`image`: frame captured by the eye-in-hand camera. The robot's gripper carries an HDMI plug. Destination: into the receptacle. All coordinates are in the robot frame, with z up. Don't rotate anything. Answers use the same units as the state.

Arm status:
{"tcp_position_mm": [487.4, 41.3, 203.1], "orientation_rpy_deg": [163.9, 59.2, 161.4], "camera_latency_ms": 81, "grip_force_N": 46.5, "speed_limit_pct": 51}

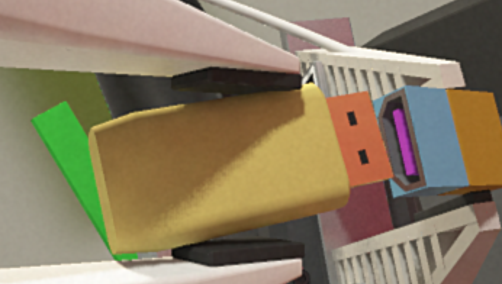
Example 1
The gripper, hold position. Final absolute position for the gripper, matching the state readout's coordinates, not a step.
[487.4, 41.3, 203.1]
